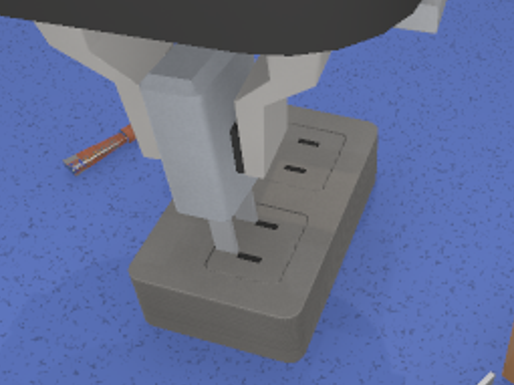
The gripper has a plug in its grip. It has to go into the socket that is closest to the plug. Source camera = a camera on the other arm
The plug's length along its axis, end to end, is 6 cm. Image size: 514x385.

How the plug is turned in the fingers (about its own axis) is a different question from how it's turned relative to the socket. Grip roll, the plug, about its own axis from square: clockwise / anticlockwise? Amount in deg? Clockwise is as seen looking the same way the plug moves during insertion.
5 degrees clockwise
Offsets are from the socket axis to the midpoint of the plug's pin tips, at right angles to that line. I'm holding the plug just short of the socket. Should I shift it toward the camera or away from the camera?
I should shift it toward the camera.
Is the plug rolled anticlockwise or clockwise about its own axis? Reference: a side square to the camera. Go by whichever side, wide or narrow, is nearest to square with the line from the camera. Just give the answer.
Clockwise
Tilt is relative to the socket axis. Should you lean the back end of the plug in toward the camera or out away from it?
toward
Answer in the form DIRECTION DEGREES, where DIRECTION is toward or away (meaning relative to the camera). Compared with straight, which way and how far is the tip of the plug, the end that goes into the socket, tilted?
toward 5
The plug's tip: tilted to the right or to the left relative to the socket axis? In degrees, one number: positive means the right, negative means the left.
+3
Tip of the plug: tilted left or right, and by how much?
Right by 3°
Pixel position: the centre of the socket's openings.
(258, 241)
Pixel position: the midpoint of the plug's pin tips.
(237, 234)
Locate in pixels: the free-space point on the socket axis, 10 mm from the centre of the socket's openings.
(255, 217)
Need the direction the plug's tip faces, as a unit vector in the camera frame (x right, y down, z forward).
[0.05, 0.72, 0.69]
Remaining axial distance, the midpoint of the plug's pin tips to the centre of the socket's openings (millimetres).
1.5 mm
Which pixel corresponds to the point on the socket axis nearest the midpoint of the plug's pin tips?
(257, 237)
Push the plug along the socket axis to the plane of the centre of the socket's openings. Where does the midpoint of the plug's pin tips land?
(238, 238)
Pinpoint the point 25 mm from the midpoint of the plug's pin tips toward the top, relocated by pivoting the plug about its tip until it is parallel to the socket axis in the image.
(227, 171)
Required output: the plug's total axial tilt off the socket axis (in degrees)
6
